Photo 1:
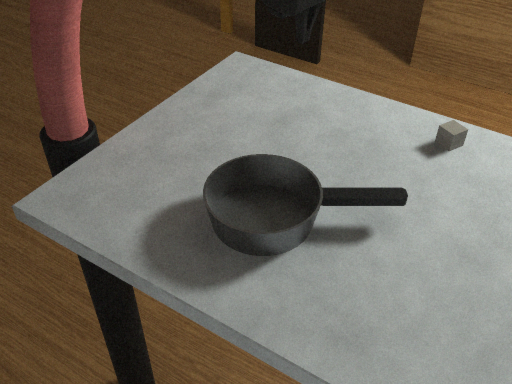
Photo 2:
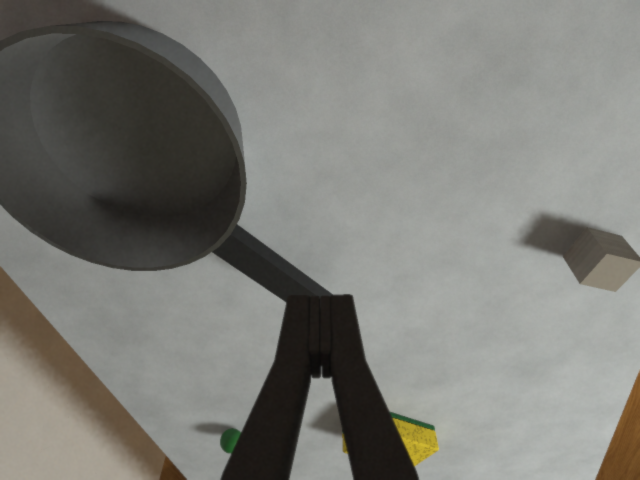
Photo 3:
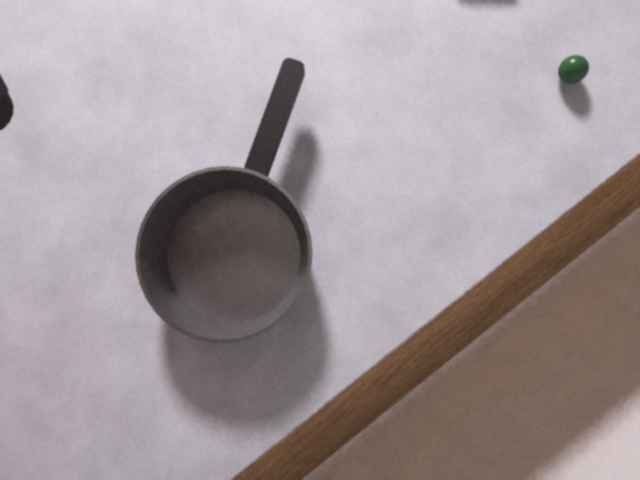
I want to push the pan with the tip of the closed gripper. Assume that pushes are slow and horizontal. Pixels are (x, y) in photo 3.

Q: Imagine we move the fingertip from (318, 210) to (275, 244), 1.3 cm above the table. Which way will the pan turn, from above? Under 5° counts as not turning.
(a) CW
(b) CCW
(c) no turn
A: a
